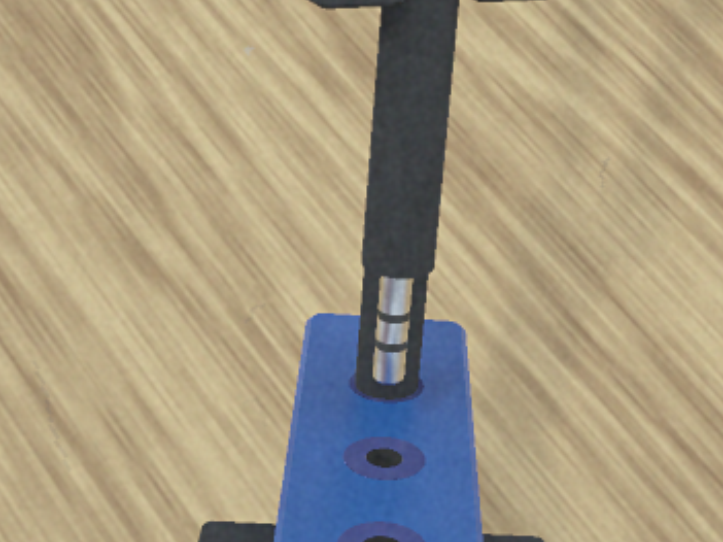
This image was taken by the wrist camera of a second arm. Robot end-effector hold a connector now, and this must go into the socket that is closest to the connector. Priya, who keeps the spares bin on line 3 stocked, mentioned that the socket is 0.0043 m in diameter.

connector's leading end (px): [388, 379]
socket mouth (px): [384, 458]
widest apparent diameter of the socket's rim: 37 px
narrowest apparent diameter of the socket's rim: 19 px
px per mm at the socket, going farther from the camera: 4.6
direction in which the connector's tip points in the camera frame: [-0.10, 0.95, 0.29]
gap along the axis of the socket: 11.1 mm
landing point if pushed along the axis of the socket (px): [380, 467]
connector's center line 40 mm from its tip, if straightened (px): [417, 32]
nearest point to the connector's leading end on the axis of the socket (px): [391, 370]
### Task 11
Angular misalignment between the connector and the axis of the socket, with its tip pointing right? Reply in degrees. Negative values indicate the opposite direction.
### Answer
0
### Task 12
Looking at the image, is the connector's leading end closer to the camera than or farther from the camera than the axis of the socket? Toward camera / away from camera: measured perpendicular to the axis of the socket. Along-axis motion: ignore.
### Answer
closer
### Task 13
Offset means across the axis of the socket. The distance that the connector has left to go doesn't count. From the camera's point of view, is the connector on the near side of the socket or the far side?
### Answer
The near side.
